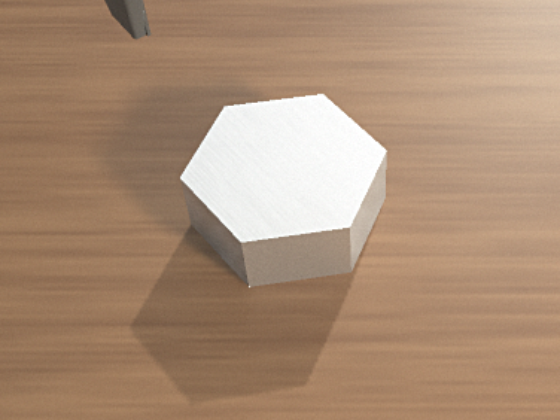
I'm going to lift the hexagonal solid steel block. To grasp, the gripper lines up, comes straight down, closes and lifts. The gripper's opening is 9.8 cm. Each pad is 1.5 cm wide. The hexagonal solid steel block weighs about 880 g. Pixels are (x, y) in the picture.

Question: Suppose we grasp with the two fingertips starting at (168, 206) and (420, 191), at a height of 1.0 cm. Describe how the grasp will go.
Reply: It's held firmly, and lifts cleanly.
